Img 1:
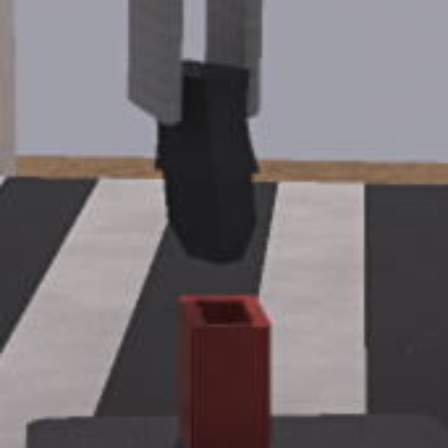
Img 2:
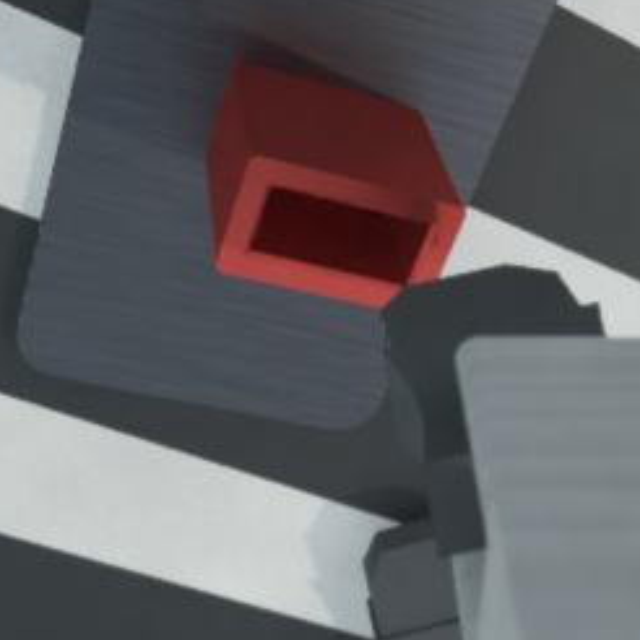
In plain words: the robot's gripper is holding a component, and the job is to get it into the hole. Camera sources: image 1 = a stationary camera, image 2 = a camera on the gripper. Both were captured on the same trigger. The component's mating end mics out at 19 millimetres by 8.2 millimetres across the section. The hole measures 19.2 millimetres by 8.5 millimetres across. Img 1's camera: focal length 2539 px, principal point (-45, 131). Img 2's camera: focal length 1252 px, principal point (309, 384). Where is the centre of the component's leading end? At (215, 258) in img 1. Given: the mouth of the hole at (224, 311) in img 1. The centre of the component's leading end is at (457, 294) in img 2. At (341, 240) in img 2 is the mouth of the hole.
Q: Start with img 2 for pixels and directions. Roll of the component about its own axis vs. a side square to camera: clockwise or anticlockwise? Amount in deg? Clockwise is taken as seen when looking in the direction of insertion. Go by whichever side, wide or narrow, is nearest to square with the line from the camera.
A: Clockwise, 17 degrees
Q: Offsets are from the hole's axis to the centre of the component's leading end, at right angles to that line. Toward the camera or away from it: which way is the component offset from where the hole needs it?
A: Away
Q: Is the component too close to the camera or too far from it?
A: Too far
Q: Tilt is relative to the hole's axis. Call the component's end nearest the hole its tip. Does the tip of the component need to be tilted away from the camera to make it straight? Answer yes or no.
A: no
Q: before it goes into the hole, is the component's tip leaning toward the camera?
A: no
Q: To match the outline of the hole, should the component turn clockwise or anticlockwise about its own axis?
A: Clockwise
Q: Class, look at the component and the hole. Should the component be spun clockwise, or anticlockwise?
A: clockwise
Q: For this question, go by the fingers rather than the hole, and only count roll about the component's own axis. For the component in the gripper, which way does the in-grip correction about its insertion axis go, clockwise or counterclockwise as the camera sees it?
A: clockwise
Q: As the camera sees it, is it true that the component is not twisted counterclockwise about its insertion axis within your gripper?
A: No
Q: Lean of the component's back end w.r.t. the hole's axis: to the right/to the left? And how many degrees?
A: Right, 2 degrees
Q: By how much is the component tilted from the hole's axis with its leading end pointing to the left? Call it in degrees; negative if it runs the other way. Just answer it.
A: +2
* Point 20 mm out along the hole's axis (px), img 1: (225, 207)
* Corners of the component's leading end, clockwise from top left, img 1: (187, 256), (208, 251), (242, 260), (221, 265)
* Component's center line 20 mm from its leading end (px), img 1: (205, 158)
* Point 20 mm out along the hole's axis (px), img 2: (367, 337)
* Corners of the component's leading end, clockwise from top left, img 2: (403, 286), (505, 263), (510, 302), (410, 325)
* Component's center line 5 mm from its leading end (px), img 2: (467, 314)
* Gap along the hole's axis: 0.8 cm
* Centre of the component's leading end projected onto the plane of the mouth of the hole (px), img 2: (443, 259)
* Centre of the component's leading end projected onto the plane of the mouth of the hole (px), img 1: (214, 296)
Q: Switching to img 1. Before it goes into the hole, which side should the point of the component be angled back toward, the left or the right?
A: It should be angled back toward the left.
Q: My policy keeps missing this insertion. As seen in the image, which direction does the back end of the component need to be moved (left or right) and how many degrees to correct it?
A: Right, 6 degrees
